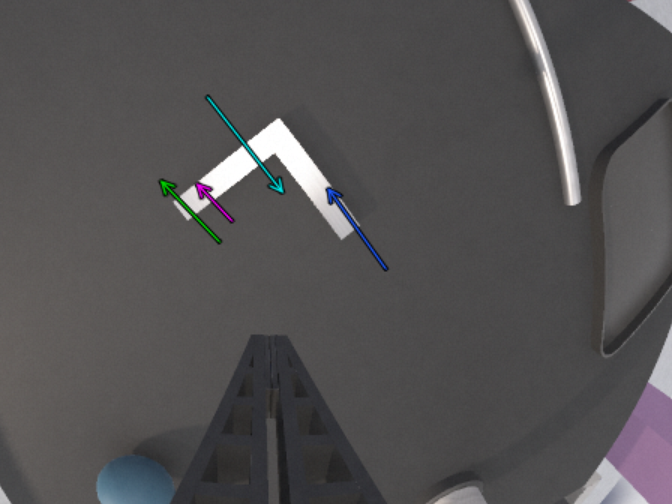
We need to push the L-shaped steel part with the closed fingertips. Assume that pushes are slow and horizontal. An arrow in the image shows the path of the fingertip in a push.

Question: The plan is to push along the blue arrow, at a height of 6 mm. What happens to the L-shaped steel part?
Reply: It slides, and turns counterclockwise by about 15° (seen from above).
